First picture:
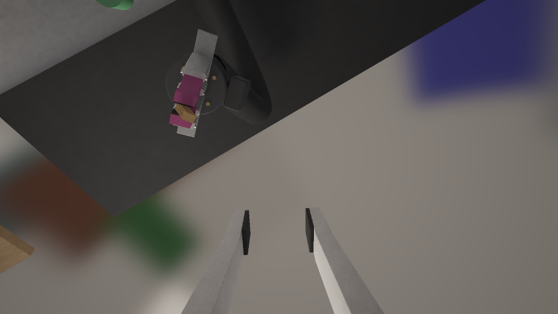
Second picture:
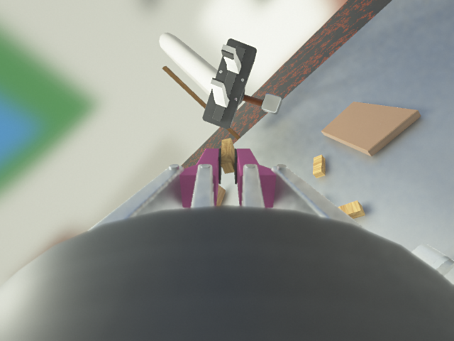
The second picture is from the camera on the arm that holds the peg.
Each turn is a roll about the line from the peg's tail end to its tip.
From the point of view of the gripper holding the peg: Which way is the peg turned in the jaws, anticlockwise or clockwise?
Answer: anticlockwise
